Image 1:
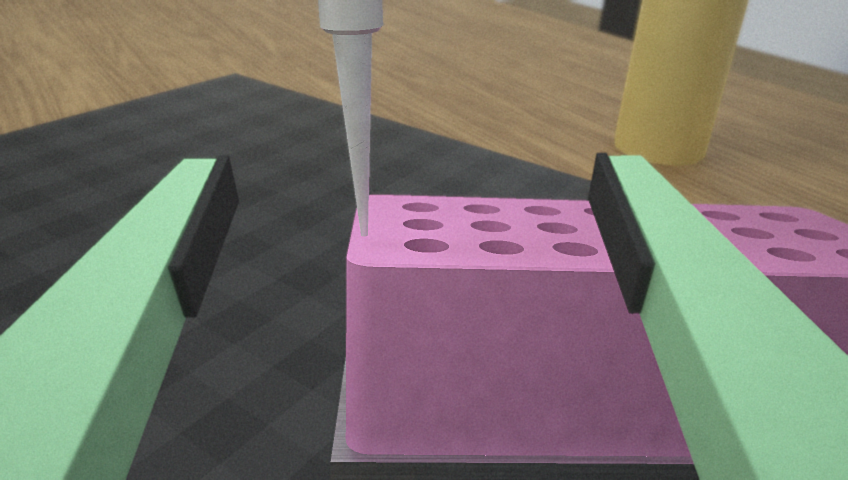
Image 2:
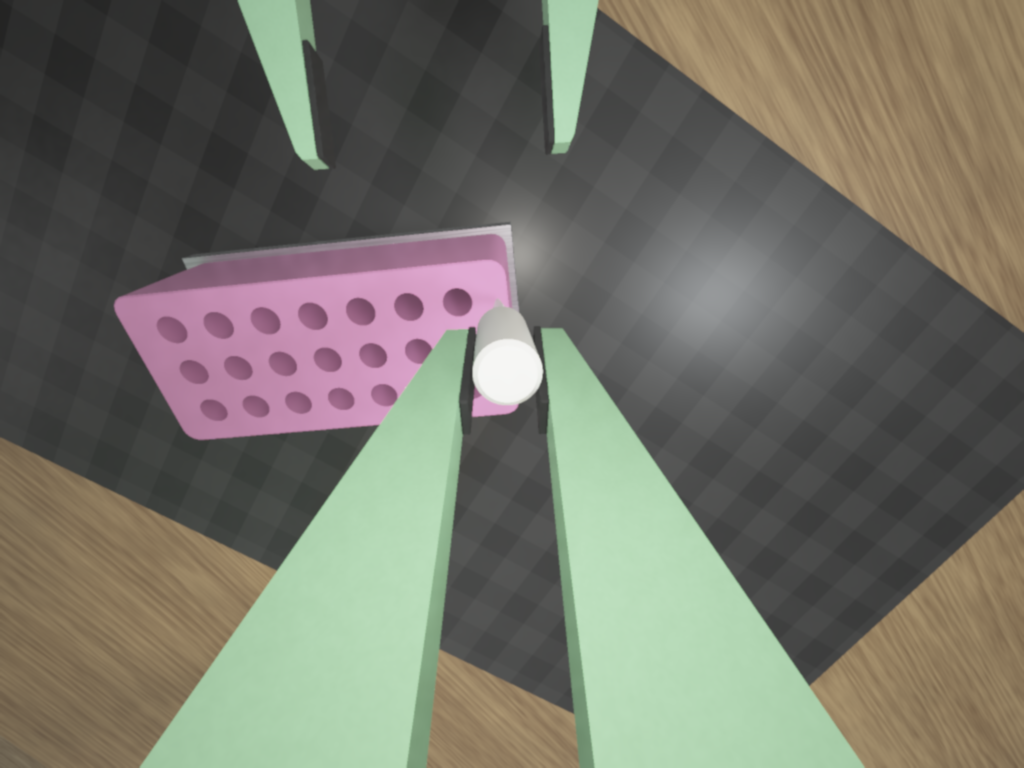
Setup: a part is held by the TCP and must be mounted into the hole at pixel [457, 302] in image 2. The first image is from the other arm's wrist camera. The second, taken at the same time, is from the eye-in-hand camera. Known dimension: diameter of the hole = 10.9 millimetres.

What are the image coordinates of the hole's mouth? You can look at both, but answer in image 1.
(426, 245)
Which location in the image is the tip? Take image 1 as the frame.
(364, 235)
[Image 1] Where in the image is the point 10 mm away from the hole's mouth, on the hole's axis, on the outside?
(428, 205)
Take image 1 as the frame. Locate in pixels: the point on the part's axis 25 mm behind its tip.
(358, 133)
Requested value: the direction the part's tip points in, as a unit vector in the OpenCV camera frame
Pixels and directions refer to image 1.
[0.01, 0.89, 0.45]
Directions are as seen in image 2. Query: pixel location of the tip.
(497, 300)
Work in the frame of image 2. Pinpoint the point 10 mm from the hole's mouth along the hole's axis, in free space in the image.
(454, 312)
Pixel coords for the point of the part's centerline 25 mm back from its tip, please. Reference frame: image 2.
(499, 314)
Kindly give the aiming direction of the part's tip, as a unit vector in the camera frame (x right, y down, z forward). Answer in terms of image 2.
[-0.05, -0.35, 0.94]
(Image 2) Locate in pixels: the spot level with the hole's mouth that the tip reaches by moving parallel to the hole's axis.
(497, 298)
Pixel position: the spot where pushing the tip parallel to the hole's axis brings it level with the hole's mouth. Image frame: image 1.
(364, 243)
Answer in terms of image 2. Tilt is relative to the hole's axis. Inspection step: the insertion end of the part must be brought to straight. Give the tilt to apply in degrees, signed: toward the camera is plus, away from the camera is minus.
10°
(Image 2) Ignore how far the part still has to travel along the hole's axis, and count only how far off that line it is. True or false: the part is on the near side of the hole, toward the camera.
True
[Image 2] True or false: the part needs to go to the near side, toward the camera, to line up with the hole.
False
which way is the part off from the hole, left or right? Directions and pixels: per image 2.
right
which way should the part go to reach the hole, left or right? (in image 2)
left
